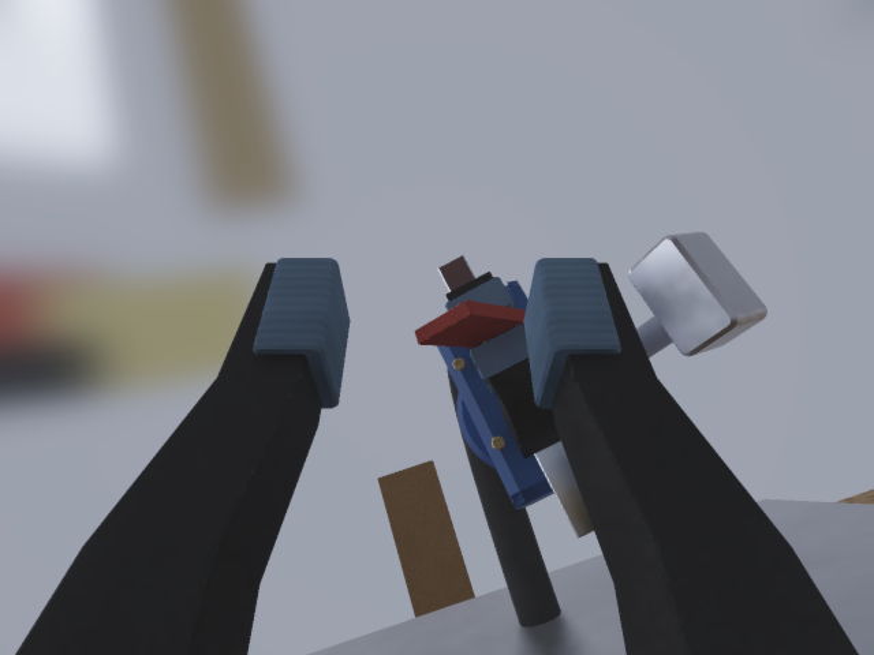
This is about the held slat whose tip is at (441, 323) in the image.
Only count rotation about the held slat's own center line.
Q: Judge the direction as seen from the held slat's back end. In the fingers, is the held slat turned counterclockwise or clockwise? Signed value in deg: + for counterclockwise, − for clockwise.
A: +10
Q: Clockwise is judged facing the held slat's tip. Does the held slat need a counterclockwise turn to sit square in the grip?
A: Yes
